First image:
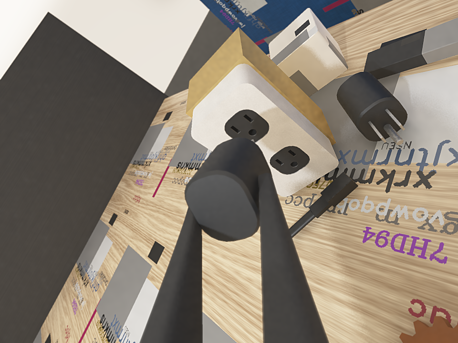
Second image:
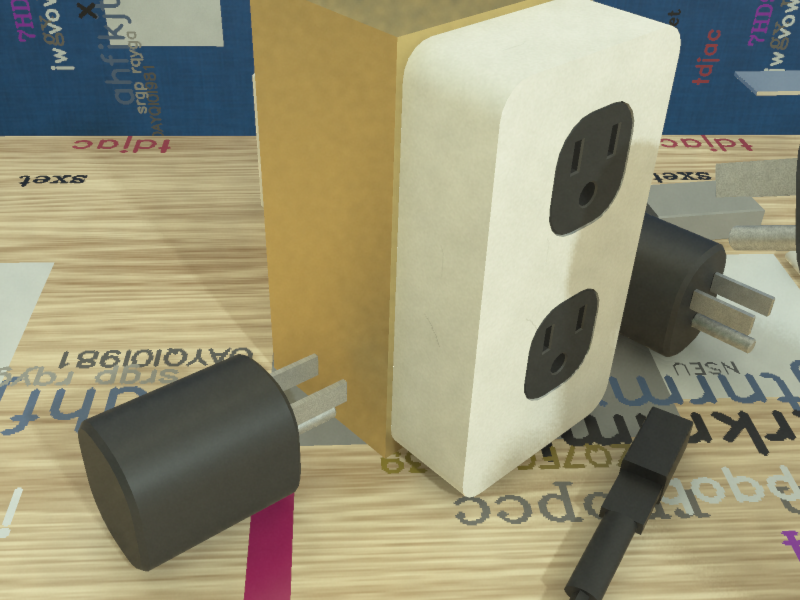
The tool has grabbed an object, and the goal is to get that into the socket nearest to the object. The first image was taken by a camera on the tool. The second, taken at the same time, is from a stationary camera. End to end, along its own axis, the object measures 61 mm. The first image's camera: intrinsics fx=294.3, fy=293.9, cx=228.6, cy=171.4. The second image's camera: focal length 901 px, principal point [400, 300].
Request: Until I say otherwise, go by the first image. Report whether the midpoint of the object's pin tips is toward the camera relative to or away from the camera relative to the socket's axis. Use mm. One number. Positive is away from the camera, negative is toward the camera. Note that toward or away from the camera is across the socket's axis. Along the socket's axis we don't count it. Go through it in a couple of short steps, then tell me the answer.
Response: The first image: leading end at [248, 154], socket at [246, 128]
The second image: leading end at [733, 207], socket at [592, 170]
Let g be the gap along the axis, d the offset away from the first image's camera, and s the offset to the right in the first image
s ≈ -1.1 mm
In the first image it looks 16.1 mm out along the axis: 0.62 g + 0.79 d = 16.1
In the second image it looks 27.6 mm out along the axis: 0.87 g - 0.07 d + 0.49 s = 27.6
Solving: g = 32.0 mm, d = -4.7 mm
Final answer: -4.7
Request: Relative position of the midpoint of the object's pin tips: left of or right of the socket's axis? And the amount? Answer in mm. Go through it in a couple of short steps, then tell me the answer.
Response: Leading end at [248, 154], socket at [246, 128]
Gap along the axis ≈ 31.9 mm
Pushed straight in, it lands at [244, 123]
Its miss has a component of 1.6 px left
Scale that way ≈ 1.44 px/mm
Offset = 1.6 / 1.44 = 1.1 mm
Final answer: 1.1 mm left
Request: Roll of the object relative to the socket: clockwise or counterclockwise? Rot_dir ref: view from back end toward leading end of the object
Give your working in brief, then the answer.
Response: Across its leading end, its midline runs from [242, 143] to [253, 166]
Matched to the socket, that would run from [239, 145] to [257, 164]
So it's rolled about 18° clockwise
Final answer: Clockwise
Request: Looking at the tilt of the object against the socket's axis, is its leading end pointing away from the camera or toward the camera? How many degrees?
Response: 21 deg away
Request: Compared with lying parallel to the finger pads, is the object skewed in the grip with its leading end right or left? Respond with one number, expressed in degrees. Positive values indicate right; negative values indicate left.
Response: 5
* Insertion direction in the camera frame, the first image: [-0.04, -0.72, 0.69]
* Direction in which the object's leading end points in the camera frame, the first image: [0.25, -0.45, 0.86]
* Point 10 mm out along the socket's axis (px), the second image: [630, 187]
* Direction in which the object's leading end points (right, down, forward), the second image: [-0.65, -0.05, 0.76]
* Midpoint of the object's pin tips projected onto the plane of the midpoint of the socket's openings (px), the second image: [600, 150]
